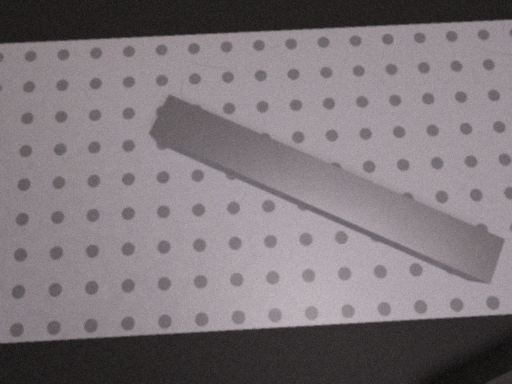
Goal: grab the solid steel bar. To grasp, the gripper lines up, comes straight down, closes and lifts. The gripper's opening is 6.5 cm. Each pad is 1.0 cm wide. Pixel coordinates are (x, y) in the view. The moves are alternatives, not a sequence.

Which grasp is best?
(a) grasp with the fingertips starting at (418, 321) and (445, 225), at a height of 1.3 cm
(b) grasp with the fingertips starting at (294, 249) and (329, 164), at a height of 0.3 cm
(b)
